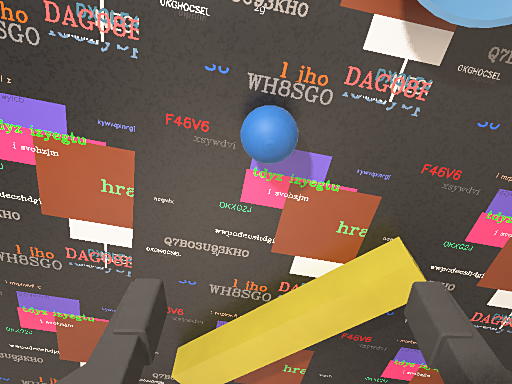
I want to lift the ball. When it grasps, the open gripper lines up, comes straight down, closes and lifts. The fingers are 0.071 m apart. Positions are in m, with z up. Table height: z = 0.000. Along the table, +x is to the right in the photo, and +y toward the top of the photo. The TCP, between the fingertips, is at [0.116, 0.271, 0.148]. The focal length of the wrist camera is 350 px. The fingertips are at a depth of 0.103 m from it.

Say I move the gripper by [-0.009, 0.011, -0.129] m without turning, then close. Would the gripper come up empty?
No.

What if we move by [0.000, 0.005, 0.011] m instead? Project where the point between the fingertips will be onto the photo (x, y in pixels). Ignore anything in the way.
[290, 312]

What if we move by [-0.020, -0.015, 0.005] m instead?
[218, 341]

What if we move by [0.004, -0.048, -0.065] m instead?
[282, 269]
